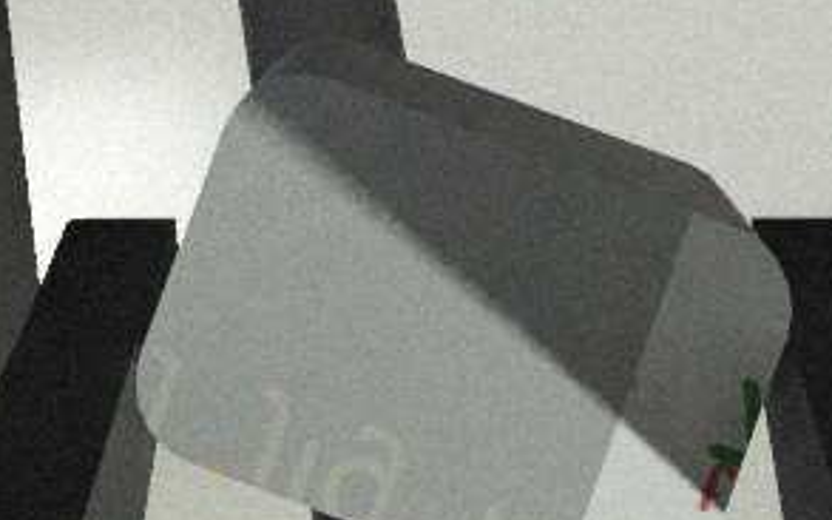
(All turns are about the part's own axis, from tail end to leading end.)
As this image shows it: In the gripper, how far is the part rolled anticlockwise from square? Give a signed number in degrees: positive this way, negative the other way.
-20
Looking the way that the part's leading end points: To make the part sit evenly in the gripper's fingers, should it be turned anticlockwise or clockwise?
Anticlockwise
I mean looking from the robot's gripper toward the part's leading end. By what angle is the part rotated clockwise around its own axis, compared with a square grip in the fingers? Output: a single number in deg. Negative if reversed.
20
